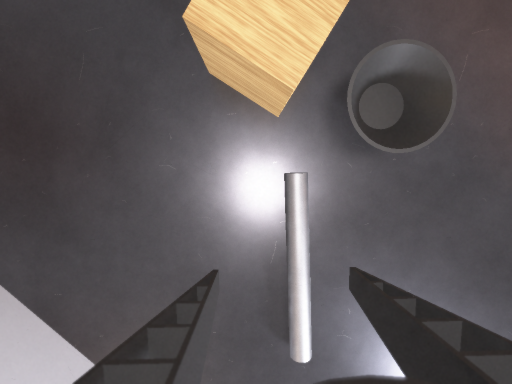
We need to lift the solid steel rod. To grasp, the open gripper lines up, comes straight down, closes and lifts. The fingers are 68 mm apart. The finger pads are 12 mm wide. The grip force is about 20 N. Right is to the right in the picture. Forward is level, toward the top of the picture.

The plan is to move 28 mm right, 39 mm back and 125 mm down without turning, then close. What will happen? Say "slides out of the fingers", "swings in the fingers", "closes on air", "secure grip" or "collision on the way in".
secure grip

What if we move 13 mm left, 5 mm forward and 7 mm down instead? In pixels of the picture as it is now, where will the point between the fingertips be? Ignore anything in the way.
[259, 266]

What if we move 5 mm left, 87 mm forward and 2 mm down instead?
[274, 108]

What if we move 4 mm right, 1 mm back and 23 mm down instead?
[285, 264]

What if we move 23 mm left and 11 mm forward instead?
[240, 259]
